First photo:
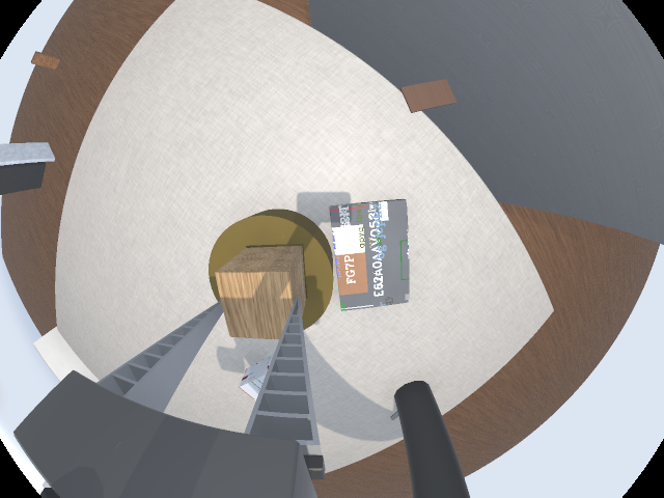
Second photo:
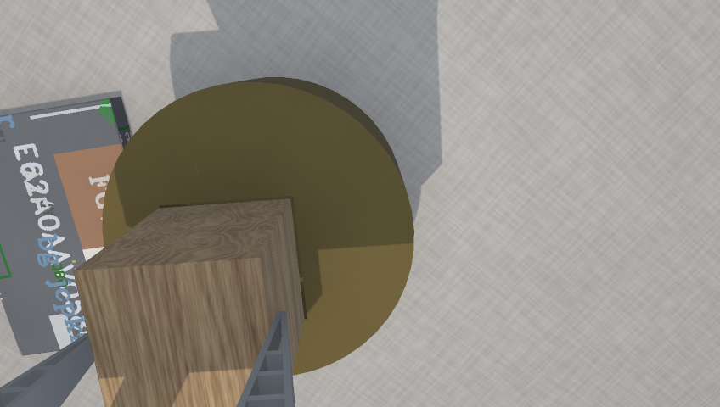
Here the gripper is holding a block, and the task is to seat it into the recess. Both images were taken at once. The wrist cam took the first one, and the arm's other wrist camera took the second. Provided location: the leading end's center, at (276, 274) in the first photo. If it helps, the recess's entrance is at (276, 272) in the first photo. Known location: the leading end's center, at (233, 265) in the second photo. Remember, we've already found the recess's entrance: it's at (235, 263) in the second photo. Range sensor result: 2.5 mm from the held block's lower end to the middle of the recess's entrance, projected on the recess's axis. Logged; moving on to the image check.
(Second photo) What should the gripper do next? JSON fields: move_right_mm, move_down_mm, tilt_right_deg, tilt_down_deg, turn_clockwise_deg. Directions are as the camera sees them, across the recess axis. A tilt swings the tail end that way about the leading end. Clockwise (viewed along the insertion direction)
{"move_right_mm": 0.0, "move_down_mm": 0.5, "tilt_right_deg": 0, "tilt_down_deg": 0, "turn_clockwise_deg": 0}
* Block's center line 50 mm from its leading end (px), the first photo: (262, 296)
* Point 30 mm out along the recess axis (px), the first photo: (269, 284)
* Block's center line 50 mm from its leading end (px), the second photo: (200, 318)
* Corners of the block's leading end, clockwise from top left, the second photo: (158, 208), (290, 198), (304, 318), (180, 327)
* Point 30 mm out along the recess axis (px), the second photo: (217, 292)
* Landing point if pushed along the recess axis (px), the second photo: (235, 262)
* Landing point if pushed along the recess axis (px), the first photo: (276, 273)
